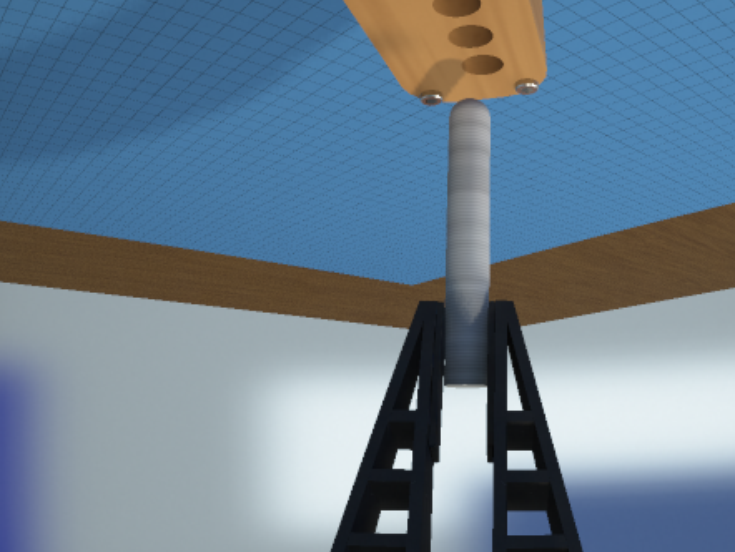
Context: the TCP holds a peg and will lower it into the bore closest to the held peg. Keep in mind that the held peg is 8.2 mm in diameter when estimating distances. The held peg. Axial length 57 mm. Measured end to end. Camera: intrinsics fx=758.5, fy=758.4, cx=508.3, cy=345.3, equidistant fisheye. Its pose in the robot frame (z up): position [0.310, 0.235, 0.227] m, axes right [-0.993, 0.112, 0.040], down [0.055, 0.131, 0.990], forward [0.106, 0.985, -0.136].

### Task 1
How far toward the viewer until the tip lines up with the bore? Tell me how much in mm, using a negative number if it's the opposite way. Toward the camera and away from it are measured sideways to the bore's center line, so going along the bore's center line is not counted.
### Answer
1.3
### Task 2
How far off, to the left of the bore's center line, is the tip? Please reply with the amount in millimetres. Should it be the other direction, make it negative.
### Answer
0.4
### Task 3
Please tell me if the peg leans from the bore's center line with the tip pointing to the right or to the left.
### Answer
Right
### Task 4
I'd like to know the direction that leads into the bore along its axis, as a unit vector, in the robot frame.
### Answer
[0.00, 0.00, -1.00]
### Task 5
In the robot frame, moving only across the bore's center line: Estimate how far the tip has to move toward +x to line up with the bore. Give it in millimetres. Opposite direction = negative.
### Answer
-0.6
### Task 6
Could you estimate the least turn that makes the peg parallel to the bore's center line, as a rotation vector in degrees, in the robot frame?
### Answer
[0, -2, 0]
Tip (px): x=470, y=100
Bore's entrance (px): x=470, y=36
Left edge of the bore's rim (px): x=447, y=37
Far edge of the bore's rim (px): x=470, y=47
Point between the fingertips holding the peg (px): x=467, y=311
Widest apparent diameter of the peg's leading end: 19 px
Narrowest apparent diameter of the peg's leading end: 8 px
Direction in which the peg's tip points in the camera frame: [0.00, -0.99, 0.13]
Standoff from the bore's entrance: 14.3 mm
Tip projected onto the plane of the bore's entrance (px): x=468, y=40
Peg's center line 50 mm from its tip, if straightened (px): x=477, y=349
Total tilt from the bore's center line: 2°
